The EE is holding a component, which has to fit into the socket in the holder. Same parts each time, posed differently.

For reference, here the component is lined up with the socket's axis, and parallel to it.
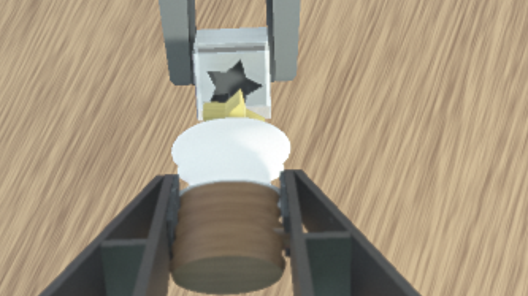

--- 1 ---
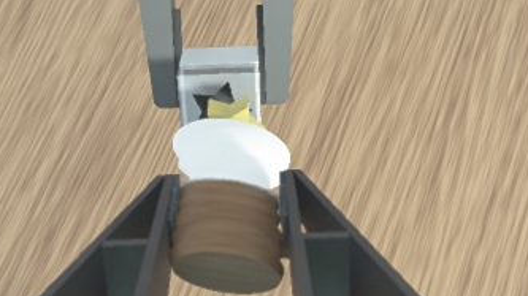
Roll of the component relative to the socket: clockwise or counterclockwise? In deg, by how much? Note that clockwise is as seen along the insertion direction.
clockwise, 12°

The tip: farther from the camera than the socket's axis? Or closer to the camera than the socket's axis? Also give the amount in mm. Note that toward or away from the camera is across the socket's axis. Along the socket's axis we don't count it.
closer, 0.3 mm

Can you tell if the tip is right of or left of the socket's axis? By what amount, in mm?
right, 3.2 mm

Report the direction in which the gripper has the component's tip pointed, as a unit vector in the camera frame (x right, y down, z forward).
[0.01, -0.36, 0.93]

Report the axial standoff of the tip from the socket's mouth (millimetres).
6.3 mm

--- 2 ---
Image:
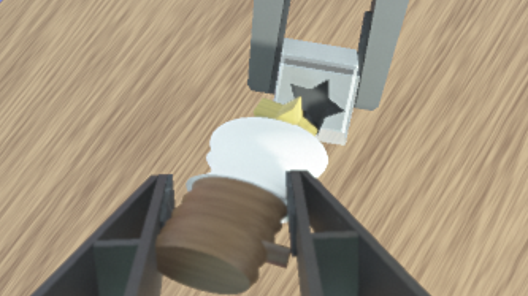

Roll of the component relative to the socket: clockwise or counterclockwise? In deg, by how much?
clockwise, 1°

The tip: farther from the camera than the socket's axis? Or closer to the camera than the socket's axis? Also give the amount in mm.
closer, 0.4 mm

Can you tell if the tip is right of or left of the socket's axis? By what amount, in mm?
left, 6.3 mm

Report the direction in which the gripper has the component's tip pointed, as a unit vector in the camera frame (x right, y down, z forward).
[0.27, -0.35, 0.90]

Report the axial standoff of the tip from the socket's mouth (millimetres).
12.6 mm

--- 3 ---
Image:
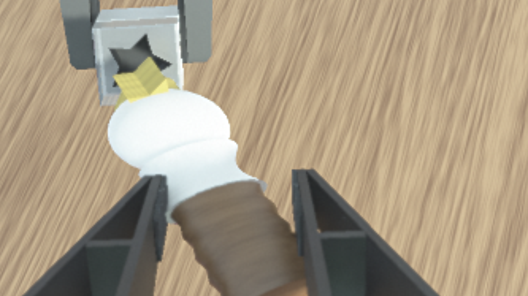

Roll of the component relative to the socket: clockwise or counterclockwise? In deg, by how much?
clockwise, 1°

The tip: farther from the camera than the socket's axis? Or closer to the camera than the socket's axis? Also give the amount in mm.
farther, 2.1 mm

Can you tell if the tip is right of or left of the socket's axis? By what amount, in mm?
right, 1.1 mm

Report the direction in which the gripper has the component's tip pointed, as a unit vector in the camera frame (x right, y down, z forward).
[-0.45, -0.57, 0.69]

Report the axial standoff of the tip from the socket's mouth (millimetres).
8.4 mm

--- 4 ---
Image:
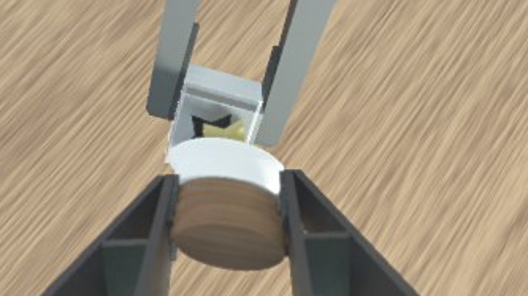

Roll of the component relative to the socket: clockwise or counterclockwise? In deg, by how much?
counterclockwise, 6°

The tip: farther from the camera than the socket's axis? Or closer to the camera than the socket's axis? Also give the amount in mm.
farther, 0.9 mm

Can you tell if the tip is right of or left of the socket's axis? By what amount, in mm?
right, 3.6 mm

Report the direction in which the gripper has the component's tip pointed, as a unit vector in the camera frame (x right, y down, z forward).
[-0.02, -0.20, 0.98]

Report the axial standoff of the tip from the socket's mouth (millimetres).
1.4 mm

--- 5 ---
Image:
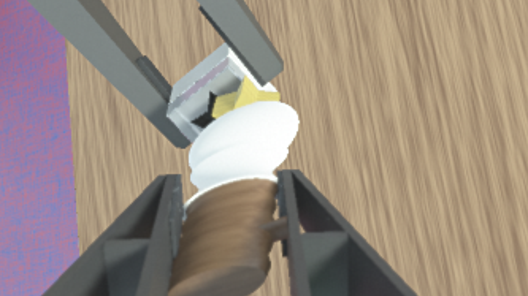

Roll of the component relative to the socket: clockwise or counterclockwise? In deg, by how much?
clockwise, 16°

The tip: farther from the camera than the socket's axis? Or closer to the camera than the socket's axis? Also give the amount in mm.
closer, 5.3 mm

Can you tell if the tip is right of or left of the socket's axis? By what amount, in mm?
right, 6.3 mm

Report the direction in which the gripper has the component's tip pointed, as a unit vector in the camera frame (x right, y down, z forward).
[0.09, -0.46, 0.88]

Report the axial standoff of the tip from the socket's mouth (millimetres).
1.9 mm

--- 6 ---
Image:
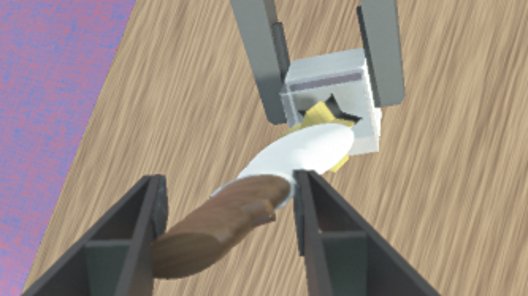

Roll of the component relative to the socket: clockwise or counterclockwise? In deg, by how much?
counterclockwise, 16°

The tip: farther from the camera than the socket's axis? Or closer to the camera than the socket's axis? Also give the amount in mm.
0.0 mm

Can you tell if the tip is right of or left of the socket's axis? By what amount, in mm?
0.0 mm

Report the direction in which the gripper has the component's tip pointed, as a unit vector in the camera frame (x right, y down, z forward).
[0.46, -0.28, 0.84]

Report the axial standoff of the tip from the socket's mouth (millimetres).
4.7 mm
